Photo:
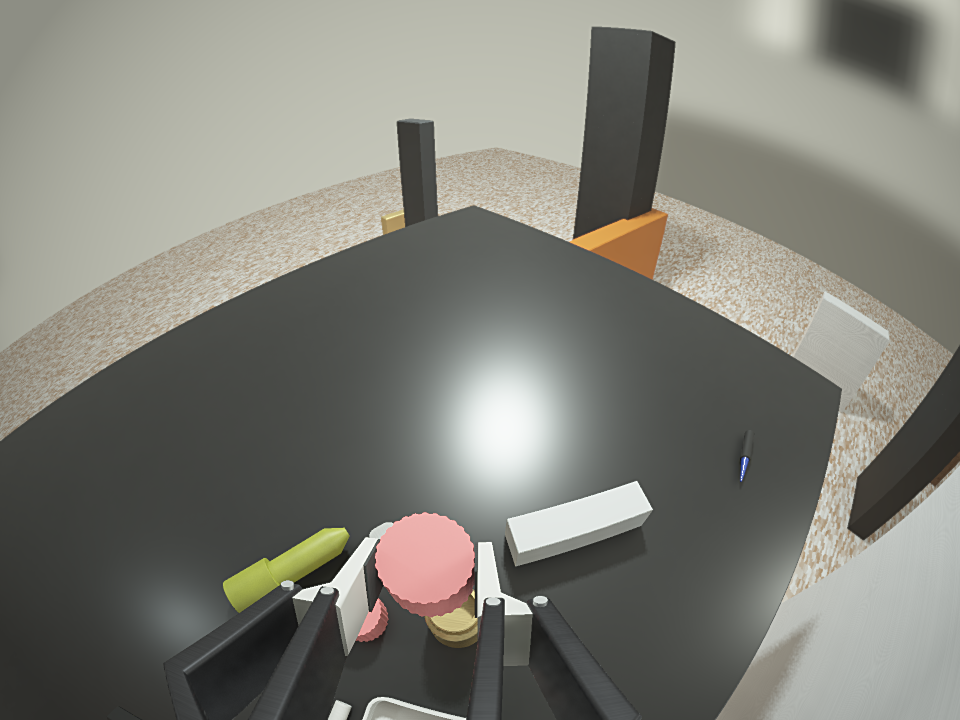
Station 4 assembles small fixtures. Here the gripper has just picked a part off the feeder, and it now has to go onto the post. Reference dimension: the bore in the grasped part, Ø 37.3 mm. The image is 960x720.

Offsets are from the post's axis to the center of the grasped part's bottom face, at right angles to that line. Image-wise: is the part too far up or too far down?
Too far down

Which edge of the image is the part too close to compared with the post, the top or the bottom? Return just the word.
bottom

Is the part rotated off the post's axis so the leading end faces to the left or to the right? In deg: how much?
0°

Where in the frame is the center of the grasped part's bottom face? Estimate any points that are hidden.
(431, 575)

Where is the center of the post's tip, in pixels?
(453, 606)

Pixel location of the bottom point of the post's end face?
(453, 631)

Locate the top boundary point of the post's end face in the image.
(454, 583)

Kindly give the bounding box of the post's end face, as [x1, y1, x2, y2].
[427, 583, 480, 631]

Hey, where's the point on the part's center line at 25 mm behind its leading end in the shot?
(424, 557)

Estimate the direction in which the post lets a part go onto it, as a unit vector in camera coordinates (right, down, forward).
[0.00, 0.75, 0.66]

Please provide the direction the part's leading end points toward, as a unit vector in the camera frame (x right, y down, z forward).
[0.00, 0.75, 0.66]

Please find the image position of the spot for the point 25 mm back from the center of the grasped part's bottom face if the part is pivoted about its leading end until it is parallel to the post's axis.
(424, 557)

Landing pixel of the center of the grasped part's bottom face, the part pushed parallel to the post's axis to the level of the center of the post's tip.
(445, 613)

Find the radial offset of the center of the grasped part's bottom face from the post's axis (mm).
7.7 mm
